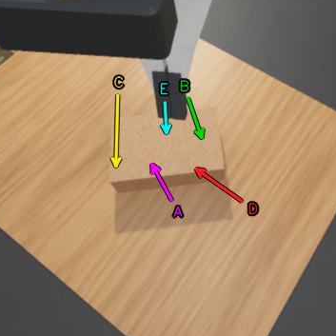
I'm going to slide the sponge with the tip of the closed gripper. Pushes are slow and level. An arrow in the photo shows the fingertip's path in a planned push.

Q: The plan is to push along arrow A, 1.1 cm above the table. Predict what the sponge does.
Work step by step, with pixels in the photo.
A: The push goes from (171, 200) to (152, 164).
In the photo, it goes mostly up.
The center of mass is at (168, 149).
The push's line passes left of the center of mass.
Pushing up, left of the center of mass, turns it clockwise.
Answer: It slides, and turns clockwise by about 20° (seen from above).
